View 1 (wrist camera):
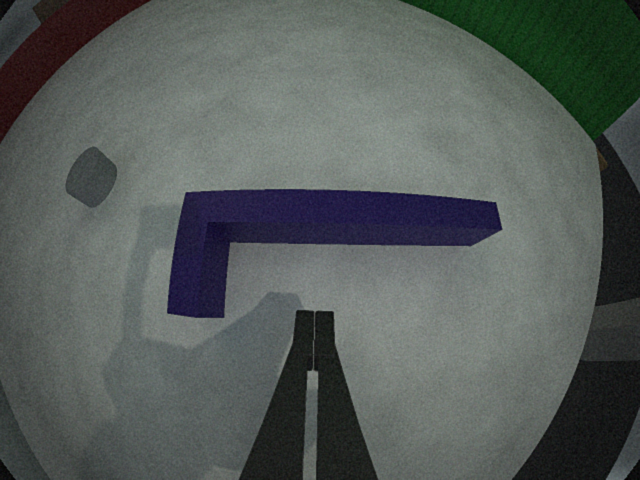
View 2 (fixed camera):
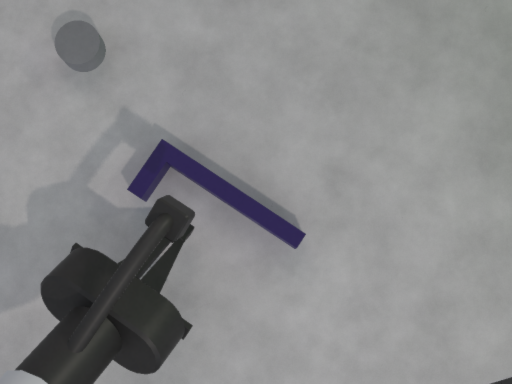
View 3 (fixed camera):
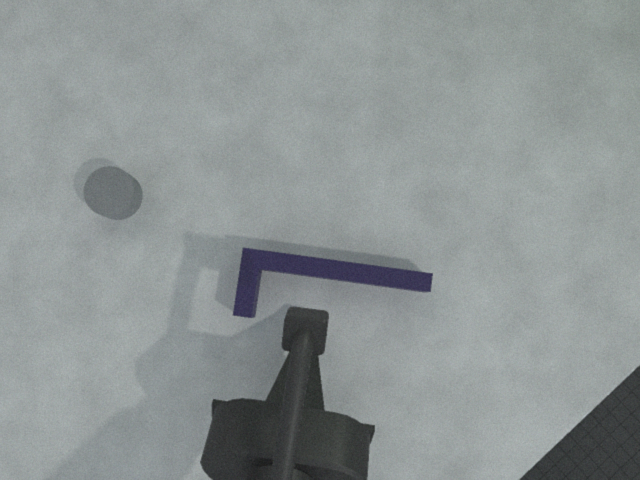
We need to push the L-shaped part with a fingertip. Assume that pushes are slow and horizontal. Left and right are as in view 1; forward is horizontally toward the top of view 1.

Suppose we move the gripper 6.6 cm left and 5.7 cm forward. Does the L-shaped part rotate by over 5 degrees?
Yes.

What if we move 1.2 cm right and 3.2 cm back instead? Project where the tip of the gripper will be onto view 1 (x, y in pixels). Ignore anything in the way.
(341, 388)

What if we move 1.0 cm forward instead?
(314, 296)
